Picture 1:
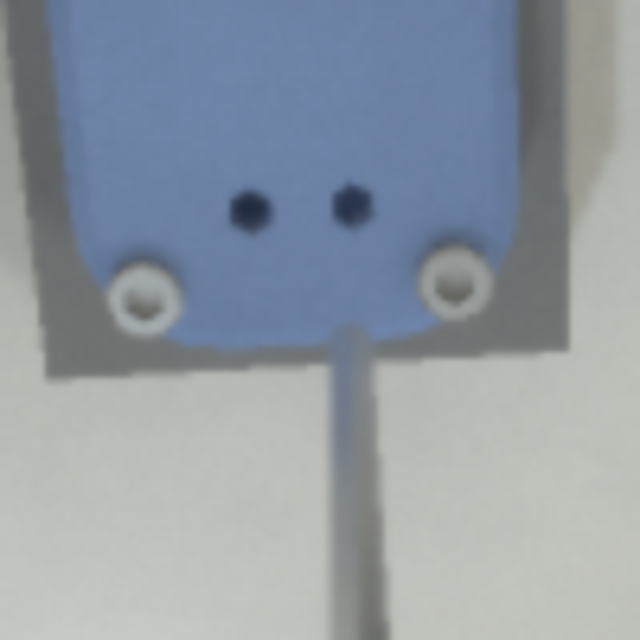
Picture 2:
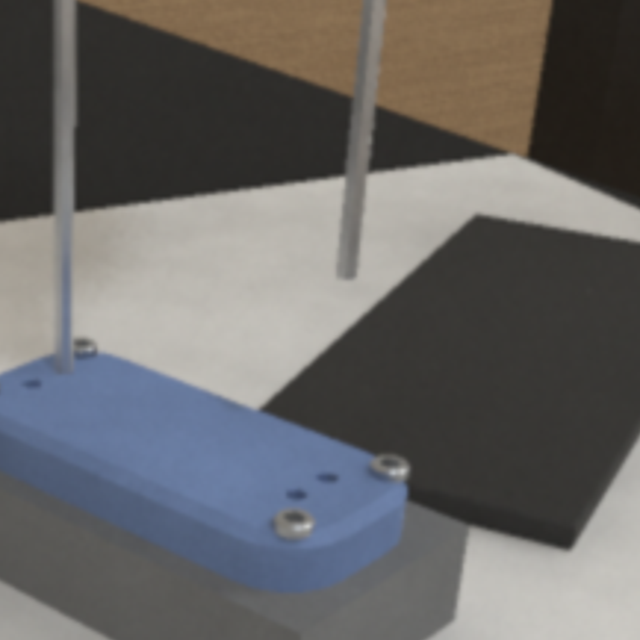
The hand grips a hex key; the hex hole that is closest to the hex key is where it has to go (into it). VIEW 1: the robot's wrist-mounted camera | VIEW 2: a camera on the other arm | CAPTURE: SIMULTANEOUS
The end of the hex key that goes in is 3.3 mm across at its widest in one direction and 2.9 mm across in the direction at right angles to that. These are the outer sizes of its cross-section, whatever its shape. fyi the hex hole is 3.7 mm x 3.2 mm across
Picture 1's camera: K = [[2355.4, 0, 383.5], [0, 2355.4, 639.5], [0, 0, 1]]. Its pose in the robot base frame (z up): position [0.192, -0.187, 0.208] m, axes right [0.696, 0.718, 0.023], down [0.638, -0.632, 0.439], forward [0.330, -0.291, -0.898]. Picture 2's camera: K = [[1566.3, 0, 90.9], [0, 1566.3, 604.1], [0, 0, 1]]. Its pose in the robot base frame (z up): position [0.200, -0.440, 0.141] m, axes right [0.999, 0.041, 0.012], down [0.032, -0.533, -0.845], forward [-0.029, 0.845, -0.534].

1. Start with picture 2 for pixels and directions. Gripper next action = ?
It's lined up and straight, so slide it straight in.
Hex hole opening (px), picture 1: (352, 206)
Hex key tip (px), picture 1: (350, 343)
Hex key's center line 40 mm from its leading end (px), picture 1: (358, 601)
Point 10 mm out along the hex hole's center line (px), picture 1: (353, 243)
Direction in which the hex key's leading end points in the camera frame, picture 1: [-0.02, -0.44, 0.90]
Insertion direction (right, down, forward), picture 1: [-0.02, -0.44, 0.90]
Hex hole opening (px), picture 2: (327, 476)
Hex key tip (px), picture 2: (346, 276)
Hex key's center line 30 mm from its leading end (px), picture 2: (368, 64)
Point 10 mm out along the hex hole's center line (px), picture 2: (333, 418)
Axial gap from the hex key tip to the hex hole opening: 33 mm
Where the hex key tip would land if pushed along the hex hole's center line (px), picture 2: (325, 477)
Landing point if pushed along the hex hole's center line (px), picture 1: (346, 207)
